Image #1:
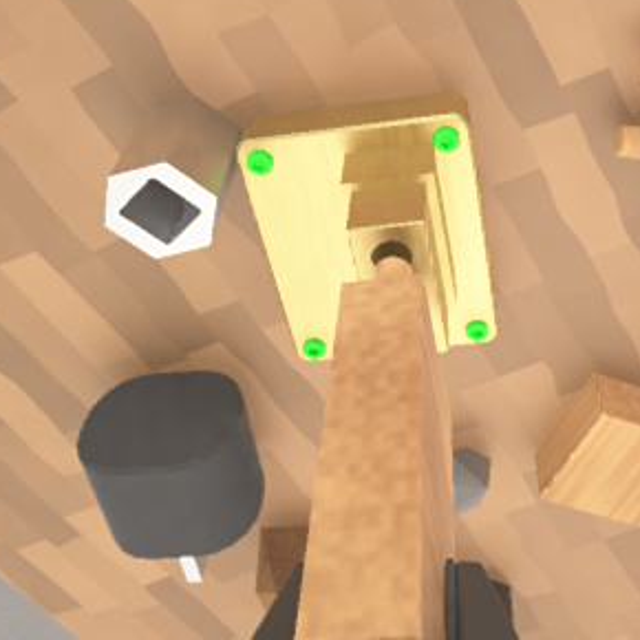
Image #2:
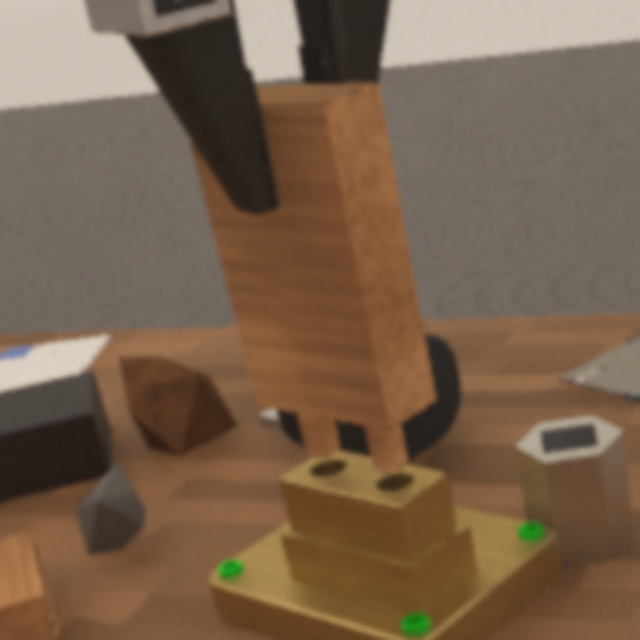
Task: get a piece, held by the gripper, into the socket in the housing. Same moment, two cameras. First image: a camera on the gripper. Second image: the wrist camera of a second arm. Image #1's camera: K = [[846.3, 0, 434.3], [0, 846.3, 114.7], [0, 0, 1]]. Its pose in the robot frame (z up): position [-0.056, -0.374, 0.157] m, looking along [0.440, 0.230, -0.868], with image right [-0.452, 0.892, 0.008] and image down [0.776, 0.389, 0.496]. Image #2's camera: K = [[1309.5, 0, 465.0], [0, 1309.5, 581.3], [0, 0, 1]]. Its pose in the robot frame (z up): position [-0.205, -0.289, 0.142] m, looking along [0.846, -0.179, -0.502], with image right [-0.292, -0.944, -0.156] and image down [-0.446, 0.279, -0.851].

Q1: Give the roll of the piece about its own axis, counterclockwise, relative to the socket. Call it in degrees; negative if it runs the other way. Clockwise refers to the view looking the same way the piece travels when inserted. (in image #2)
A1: 0.0
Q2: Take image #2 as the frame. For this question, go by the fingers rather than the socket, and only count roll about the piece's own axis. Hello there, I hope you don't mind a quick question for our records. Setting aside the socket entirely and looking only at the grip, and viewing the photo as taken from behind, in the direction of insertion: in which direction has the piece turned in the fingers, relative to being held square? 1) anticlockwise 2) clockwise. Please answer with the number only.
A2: 1
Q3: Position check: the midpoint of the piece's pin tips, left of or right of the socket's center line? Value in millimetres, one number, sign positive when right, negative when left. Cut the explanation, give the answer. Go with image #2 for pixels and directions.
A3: 0
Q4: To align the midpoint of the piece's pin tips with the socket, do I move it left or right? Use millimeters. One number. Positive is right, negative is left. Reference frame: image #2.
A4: 0
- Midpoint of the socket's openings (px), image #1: (399, 294)
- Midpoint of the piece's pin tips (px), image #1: (401, 307)
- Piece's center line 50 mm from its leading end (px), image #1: (392, 532)
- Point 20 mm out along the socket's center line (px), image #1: (396, 366)
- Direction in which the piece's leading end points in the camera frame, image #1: [-0.01, -0.49, 0.87]
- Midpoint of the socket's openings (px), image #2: (360, 475)
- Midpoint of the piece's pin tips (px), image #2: (356, 458)
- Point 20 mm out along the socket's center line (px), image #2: (342, 390)
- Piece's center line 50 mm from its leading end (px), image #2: (306, 231)
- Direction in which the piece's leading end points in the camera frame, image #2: [0.16, 0.85, 0.50]
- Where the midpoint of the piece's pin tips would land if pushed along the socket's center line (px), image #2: (360, 476)
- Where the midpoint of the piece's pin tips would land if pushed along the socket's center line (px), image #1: (401, 293)
